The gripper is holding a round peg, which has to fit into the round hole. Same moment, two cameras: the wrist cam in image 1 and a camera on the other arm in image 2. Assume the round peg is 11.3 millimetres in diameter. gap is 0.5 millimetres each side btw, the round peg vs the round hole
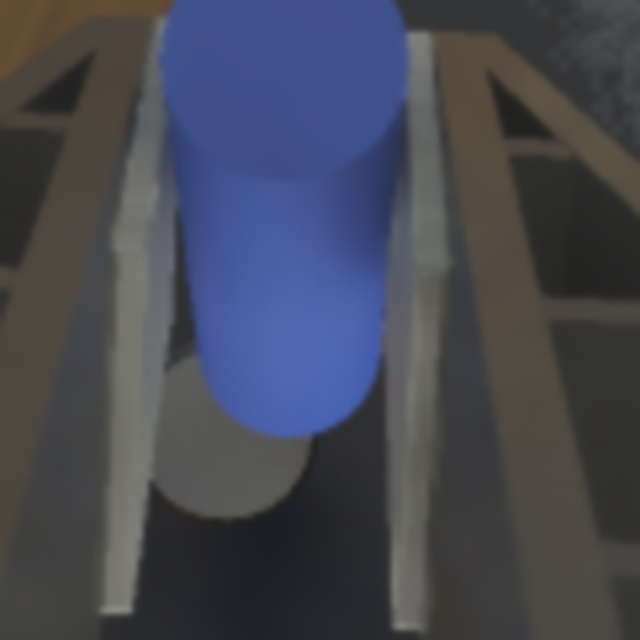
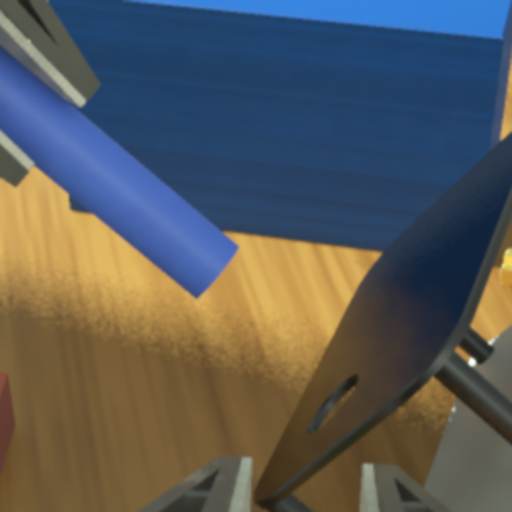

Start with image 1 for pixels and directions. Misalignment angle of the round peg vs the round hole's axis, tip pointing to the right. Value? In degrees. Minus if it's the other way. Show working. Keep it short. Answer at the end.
Tip at [289, 346]
50 mm back along its center line: [285, 141]
If it were straight, that would be at [303, 141]
The difference has a component of 17.7 px to the left
At about 20.37 px/mm, that's 17.7 / 20.37 = 0.9 mm
Its back end leans asin(0.9 / 50) = 1° that way, so its tip points to the right
Final answer: +1
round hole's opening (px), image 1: [224, 430]
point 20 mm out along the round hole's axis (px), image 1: [223, 375]
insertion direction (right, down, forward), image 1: [0.02, 0.26, 0.97]
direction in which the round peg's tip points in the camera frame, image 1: [0.03, 0.26, 0.97]
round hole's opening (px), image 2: [332, 403]
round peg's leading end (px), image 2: [217, 272]
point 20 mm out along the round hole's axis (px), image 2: [244, 328]
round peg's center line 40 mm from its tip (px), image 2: [24, 111]
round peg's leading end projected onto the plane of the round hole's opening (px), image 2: [347, 385]
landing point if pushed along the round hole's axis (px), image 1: [283, 430]
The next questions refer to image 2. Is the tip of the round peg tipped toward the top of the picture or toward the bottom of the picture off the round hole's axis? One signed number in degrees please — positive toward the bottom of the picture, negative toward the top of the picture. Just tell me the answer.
-1
